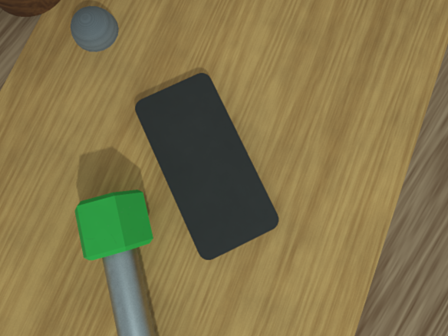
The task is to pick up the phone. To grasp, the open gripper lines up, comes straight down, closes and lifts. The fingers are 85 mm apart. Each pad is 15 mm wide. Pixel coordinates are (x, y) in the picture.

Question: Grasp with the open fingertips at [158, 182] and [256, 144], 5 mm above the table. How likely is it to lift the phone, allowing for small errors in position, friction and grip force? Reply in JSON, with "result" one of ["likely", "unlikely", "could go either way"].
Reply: {"result": "likely"}
